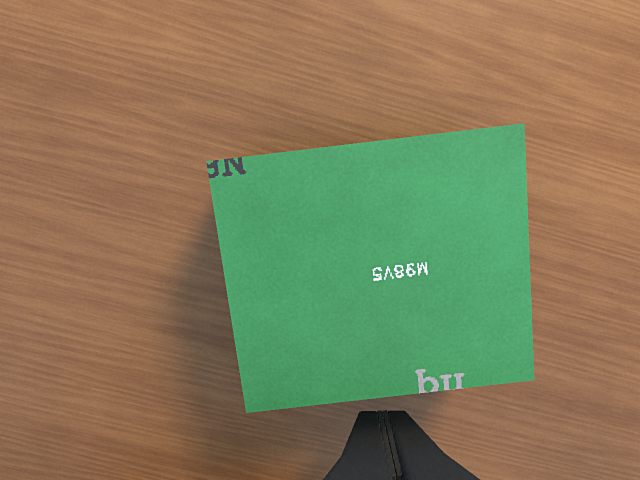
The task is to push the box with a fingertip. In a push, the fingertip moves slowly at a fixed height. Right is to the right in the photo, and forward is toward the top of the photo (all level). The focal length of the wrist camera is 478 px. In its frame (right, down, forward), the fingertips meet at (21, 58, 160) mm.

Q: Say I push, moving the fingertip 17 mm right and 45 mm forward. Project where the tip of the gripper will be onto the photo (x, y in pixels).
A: (438, 285)

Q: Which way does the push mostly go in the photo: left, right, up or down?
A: up

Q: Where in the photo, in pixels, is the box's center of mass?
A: (368, 257)

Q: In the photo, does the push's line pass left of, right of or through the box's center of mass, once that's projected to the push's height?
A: Right of it

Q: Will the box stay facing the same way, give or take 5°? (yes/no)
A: no
